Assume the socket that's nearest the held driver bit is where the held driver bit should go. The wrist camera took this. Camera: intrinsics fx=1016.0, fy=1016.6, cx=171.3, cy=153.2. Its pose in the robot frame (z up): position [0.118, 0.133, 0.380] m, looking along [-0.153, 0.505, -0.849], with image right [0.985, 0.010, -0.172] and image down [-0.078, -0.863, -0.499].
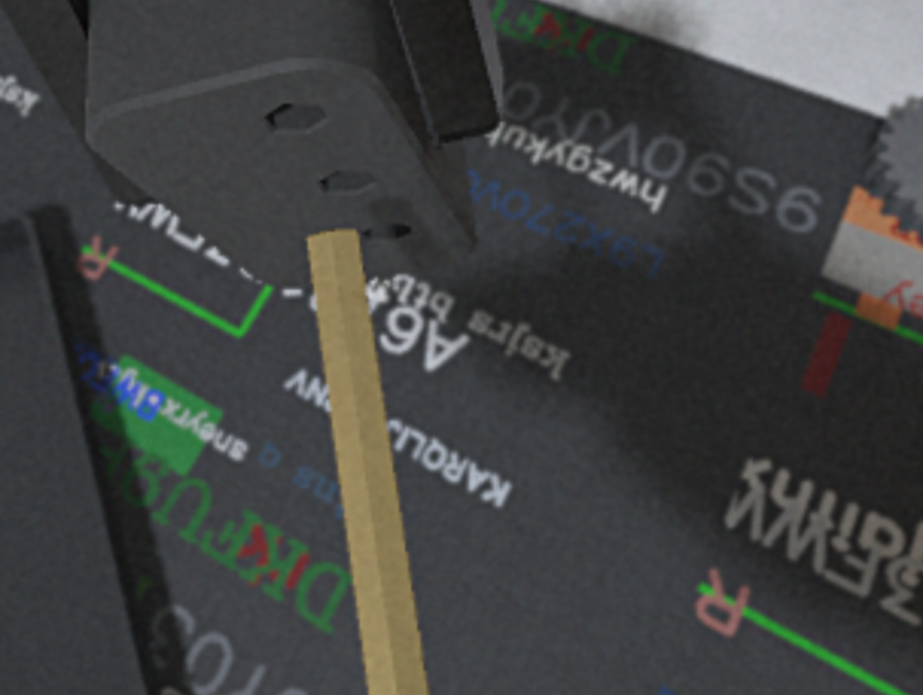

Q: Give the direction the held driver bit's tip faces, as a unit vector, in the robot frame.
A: [-0.06, 0.98, 0.21]
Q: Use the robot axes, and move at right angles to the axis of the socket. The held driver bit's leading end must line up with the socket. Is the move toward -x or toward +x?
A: -x
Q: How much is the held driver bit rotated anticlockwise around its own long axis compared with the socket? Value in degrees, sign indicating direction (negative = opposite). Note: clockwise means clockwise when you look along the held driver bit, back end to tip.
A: -12
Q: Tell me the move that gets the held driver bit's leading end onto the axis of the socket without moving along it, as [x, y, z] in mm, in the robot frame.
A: [-2.0, 0.0, 0.4]
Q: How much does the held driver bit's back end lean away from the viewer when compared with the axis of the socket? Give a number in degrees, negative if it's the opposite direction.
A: 9
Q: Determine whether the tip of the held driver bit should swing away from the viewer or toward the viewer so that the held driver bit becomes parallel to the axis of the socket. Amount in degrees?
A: 9 degrees away
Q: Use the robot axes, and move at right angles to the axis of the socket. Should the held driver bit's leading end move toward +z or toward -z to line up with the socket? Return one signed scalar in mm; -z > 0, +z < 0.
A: 0
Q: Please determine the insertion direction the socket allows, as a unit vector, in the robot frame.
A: [0.00, 1.00, 0.06]
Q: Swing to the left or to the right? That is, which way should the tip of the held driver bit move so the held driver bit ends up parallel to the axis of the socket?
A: right
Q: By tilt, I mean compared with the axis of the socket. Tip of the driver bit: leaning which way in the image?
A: Left
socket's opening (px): (295, 119)
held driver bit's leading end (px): (332, 234)
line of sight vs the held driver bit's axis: 77 degrees
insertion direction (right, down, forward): [0.00, -0.89, 0.46]
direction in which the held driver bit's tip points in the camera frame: [-0.09, -0.94, 0.32]
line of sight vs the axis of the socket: 61 degrees
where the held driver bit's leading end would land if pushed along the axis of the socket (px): (323, 119)
